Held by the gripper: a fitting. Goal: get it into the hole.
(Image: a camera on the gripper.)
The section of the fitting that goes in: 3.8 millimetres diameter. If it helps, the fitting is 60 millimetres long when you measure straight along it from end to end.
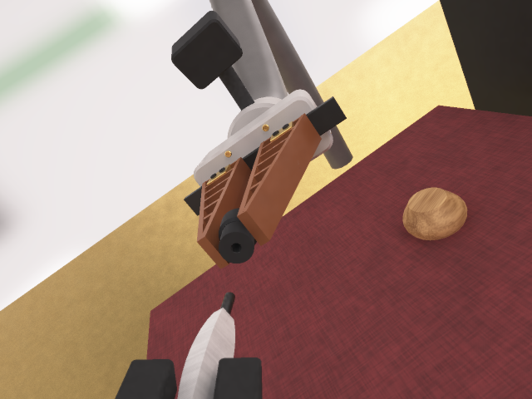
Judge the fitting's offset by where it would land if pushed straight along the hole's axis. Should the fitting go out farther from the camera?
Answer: No
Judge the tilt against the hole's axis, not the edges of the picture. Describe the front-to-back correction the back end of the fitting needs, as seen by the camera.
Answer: Leaning toward the camera
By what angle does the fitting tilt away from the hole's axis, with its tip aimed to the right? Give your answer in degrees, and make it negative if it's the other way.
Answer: +6
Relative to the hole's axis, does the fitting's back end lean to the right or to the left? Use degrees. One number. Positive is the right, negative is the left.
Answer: -6
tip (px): (230, 296)
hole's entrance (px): (236, 248)
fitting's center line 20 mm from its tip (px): (216, 339)
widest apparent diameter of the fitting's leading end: 11 px
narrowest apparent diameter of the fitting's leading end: 8 px
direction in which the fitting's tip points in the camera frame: [0.11, -0.40, 0.91]
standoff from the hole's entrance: 26.5 mm
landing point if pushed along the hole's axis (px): (235, 258)
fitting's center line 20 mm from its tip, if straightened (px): (224, 336)
